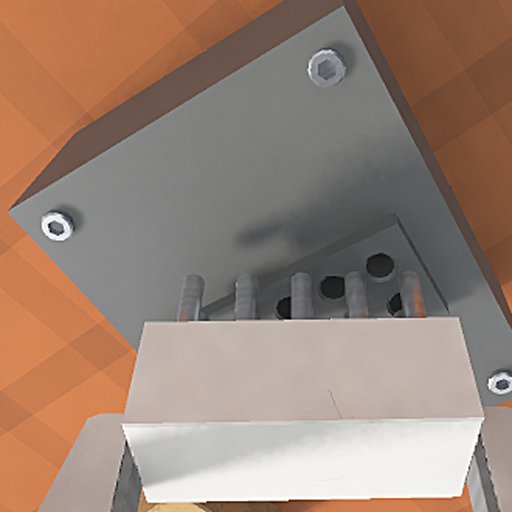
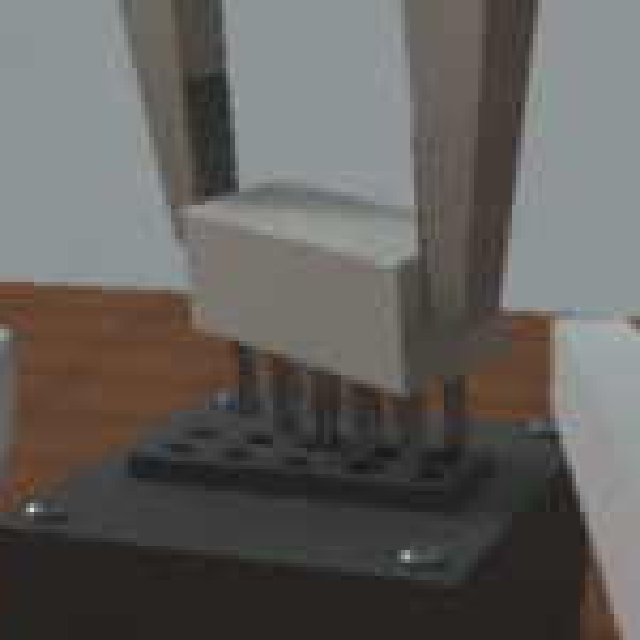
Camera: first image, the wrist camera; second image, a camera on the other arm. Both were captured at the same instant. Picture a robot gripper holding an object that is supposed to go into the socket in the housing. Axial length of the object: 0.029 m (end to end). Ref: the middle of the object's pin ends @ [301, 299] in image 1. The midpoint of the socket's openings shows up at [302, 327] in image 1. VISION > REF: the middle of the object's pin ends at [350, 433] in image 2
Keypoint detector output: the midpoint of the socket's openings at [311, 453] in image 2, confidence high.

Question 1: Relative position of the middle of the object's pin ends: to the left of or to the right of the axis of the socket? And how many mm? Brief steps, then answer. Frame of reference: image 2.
Leading end at [350, 433], socket at [311, 453]
Gap along the axis ≈ 1.6 mm
Pushed straight in, it lands at [349, 445]
Its miss has a component of 38.1 px right
Scale that way ≈ 7.76 px/mm
Offset = 38.1 / 7.76 = 4.9 mm
Answer: 4.9 mm right
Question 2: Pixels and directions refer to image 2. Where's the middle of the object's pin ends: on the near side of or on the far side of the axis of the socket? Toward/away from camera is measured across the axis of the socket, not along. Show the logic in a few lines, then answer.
Image 2: leading end at [350, 433], socket at [311, 453]
Image 1: leading end at [301, 299], socket at [302, 327]
Let g be the gap along the axis, d the offset away from image 2's camera, and s the offset to the right in image 2
s ≈ 4.9 mm
In image 2 it looks 2.7 mm out along the axis: 0.97 g + 0.26 d = 2.7
In image 1 it looks -0.3 mm across the axis (right is positive): -0.78 d + 0.63 s = -0.3
Solving: g = 1.6 mm, d = 4.3 mm
Answer: Far side
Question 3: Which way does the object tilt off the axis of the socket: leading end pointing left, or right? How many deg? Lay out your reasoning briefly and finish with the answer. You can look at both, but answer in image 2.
Leading end at [350, 433]
20 mm back along its center line: [339, 287]
If it were straight, that would be at [353, 281]
The difference has a component of 14.5 px left
At about 7.86 px/mm, that's 14.5 / 7.86 = 1.8 mm
Its tail end leans asin(1.8 / 20) = 5° that way, so its leading end points right
Answer: 5 degrees right
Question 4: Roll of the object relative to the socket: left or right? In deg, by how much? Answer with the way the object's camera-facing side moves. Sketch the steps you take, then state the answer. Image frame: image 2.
Across its leading end, its midline runs from [318, 445] to [381, 420]
Matched to the socket, that would run from [336, 449] to [363, 417]
So it's rolled about 30° left
Answer: 30 degrees left
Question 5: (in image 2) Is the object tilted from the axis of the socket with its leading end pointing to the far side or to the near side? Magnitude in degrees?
8 degrees to the far side
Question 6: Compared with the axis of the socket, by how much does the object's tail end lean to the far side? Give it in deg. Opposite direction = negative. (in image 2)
-8
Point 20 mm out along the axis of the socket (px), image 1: [298, 416]
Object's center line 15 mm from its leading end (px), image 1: [302, 375]
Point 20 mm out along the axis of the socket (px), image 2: [314, 299]
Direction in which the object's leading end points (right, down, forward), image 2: [0.08, 0.95, 0.30]
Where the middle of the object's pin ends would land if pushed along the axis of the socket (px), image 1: [302, 293]
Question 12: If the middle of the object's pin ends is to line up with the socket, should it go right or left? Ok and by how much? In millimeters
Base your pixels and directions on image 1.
0.4 mm right
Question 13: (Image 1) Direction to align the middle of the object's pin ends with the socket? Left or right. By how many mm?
0.4 mm right
